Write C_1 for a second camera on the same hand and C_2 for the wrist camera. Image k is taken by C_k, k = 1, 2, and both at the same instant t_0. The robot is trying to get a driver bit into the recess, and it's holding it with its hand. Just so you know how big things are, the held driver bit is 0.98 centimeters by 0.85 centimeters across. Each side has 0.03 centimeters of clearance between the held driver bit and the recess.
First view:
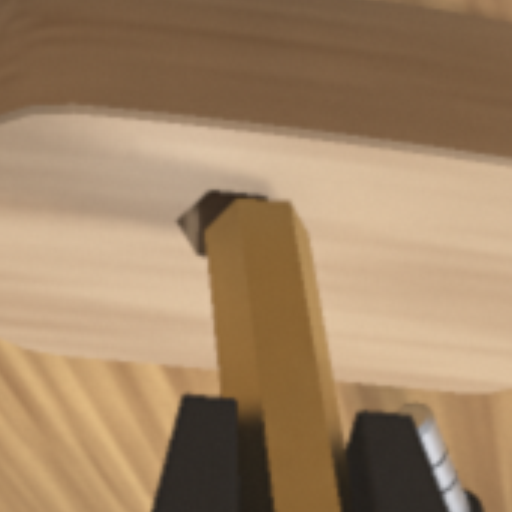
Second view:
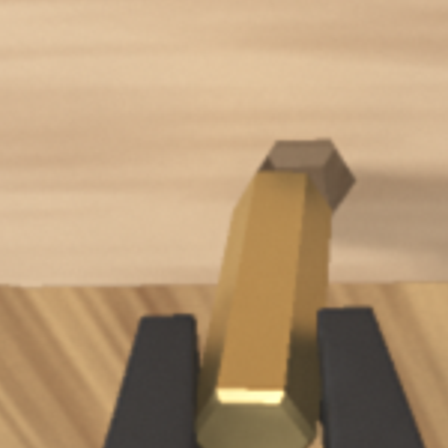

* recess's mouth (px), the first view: (230, 226)
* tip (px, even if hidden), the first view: (256, 227)
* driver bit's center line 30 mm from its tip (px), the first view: (294, 509)
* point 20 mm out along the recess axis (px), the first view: (229, 397)
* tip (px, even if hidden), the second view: (282, 207)
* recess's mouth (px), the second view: (303, 181)
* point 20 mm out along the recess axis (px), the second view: (312, 294)
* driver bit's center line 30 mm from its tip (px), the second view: (256, 401)
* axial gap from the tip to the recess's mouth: 1.7 mm
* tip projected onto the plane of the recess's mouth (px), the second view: (282, 198)
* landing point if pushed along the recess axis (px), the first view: (256, 214)
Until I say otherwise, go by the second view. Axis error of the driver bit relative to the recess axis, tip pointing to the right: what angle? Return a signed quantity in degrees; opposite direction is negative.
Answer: 5.1
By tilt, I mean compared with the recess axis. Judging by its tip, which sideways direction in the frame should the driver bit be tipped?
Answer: Left
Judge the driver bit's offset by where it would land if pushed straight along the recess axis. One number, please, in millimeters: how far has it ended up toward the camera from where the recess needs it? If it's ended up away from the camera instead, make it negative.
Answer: -1.9 mm
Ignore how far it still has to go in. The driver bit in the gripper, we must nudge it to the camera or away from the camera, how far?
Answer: To the camera, 1.9 mm.
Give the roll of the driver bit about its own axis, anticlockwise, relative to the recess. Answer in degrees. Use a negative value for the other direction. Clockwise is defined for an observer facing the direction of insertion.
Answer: 1.4
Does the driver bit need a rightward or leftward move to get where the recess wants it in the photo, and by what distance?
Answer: Rightward, 2.2 mm
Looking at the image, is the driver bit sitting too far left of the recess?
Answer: Yes
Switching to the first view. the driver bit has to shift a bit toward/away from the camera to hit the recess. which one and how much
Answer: away, 1.6 mm
